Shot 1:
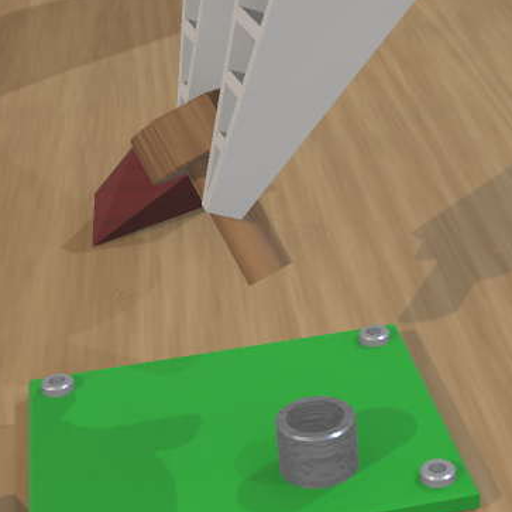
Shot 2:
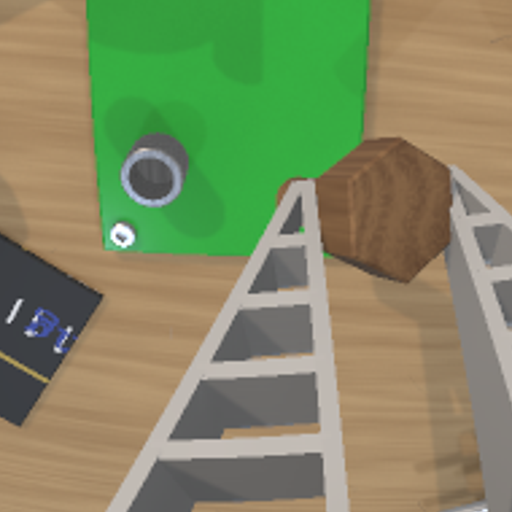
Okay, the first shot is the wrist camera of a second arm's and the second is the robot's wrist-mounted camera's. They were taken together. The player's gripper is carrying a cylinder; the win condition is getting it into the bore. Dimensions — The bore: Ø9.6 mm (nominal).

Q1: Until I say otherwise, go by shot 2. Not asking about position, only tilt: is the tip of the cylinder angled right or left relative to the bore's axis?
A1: left
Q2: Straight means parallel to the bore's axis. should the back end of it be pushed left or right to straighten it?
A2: left
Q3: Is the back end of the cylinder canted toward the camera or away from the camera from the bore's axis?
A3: toward
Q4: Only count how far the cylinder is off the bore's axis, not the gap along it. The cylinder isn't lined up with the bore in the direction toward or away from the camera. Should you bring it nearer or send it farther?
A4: Farther
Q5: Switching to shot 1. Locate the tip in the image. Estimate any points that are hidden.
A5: (270, 273)
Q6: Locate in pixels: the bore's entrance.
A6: (315, 416)
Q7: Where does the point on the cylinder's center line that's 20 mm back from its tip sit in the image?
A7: (216, 174)
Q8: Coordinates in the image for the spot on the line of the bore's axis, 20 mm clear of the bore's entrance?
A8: (306, 308)
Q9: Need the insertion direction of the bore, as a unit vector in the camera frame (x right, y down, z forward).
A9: [0.05, 0.90, 0.44]
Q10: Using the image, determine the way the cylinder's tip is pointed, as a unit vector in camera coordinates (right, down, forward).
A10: [0.48, 0.88, 0.05]
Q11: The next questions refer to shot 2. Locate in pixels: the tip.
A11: (297, 201)
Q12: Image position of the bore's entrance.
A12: (151, 178)
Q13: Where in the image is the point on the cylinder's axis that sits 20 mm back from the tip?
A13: (356, 206)
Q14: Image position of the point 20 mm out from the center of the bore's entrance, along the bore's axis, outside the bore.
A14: (131, 224)
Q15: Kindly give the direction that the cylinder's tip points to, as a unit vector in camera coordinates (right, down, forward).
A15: [-0.43, 0.08, 0.90]
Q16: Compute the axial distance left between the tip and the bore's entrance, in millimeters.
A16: 12.2
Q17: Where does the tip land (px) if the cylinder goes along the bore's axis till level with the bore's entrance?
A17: (295, 174)
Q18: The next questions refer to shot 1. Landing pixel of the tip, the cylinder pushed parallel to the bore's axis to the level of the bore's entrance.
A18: (276, 333)
